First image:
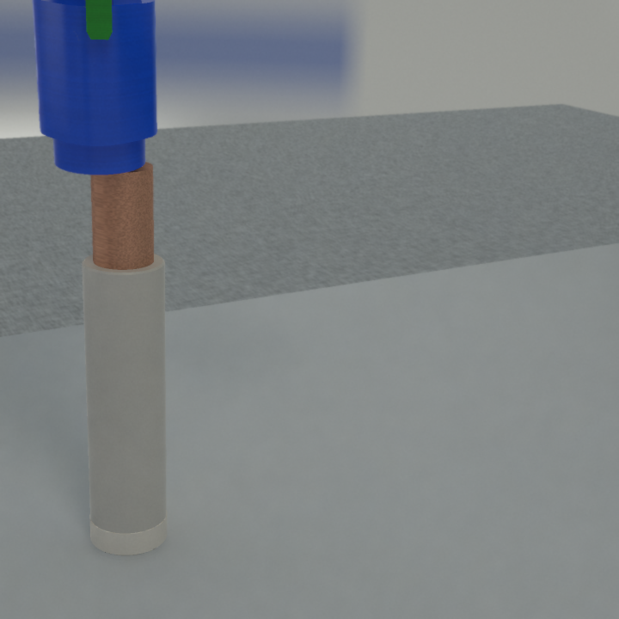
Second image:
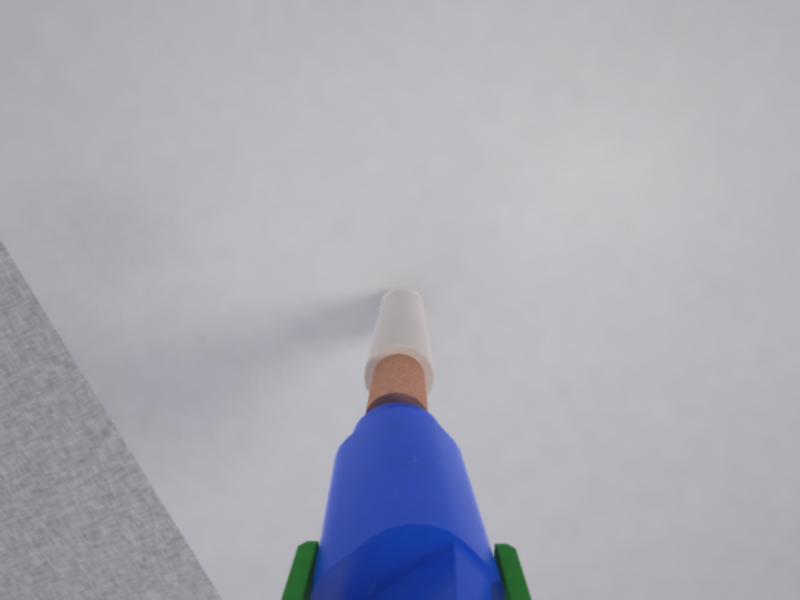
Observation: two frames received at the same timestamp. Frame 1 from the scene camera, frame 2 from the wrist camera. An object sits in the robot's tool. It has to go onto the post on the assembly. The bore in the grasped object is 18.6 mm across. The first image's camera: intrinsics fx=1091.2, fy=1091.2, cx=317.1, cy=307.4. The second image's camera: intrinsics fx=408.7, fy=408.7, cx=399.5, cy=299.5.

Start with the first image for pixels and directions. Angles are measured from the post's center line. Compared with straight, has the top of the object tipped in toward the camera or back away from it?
It has tipped 4 degrees in toward the camera.
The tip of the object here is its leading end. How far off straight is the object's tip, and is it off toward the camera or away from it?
4°, away from the camera
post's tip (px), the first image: (121, 165)
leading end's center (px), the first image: (100, 162)
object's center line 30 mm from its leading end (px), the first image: (96, 60)
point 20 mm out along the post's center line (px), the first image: (120, 98)
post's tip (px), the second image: (396, 422)
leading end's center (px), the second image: (397, 444)
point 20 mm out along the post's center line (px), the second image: (394, 467)
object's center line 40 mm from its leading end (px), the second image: (405, 567)
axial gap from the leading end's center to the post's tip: 1.0 mm
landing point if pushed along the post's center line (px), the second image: (397, 442)
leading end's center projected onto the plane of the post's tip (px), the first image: (100, 165)
